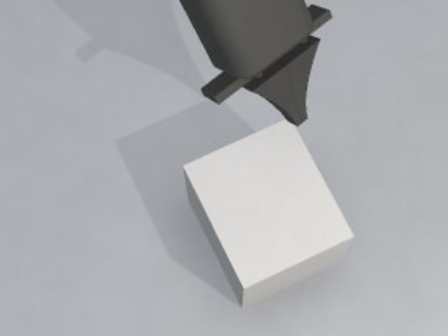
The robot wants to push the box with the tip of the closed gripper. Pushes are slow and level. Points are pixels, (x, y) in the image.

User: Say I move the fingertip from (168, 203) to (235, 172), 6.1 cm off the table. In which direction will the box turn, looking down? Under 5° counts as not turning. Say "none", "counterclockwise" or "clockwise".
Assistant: clockwise
